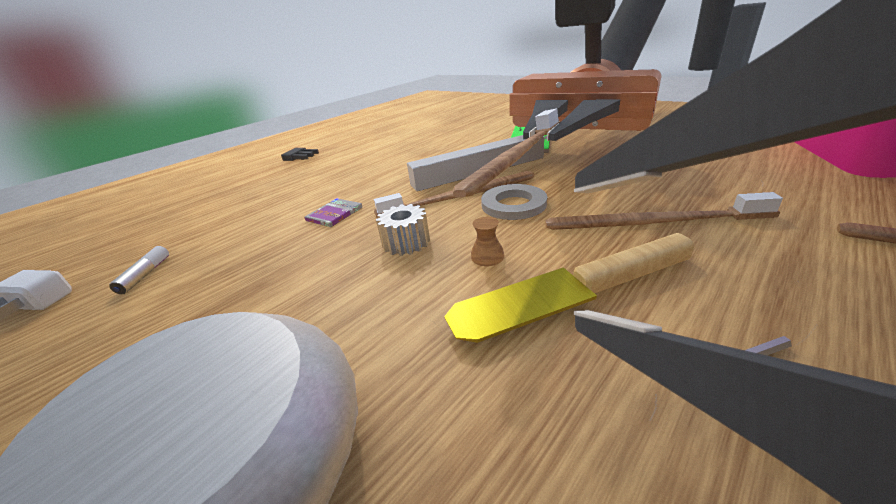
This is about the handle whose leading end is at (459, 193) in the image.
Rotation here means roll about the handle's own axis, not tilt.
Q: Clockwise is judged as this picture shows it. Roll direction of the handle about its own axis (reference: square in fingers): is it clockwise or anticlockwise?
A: anticlockwise
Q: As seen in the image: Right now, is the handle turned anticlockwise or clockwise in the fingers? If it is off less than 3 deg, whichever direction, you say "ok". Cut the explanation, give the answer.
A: anticlockwise
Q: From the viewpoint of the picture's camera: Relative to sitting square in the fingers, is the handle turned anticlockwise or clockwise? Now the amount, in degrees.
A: anticlockwise, 11 deg
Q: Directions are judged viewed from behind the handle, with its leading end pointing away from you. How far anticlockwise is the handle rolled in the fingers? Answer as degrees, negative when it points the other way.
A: -11
